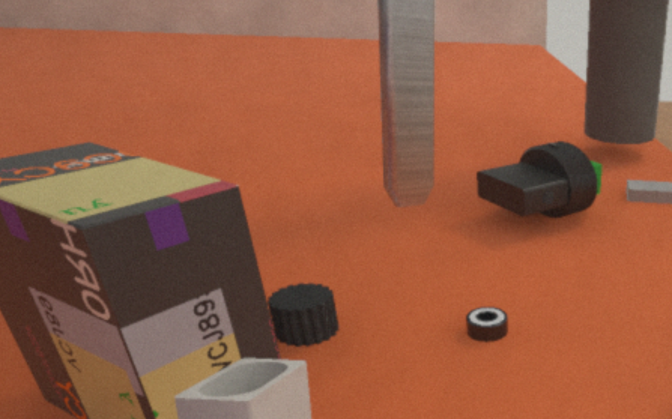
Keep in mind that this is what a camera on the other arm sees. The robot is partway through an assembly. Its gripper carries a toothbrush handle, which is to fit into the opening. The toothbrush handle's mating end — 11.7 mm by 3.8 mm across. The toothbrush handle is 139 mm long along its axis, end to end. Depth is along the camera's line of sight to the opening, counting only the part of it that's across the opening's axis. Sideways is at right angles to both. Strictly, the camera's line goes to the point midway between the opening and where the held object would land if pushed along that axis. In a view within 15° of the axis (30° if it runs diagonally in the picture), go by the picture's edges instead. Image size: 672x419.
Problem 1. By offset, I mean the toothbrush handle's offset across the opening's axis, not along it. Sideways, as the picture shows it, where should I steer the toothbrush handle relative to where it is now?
Further left
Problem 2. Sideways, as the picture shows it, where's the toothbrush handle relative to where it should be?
Too far right
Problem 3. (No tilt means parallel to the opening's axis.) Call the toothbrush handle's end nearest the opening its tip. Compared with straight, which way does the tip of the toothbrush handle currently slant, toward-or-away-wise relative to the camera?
Away from the camera
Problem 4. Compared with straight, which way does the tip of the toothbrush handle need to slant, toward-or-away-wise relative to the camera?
Toward the camera
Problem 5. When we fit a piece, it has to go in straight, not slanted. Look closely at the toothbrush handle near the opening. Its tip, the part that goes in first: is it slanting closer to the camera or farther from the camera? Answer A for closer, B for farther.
B
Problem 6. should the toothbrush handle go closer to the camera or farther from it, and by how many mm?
closer to the camera, 25.2 mm
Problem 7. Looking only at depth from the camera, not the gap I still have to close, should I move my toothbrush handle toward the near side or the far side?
Toward the near side.
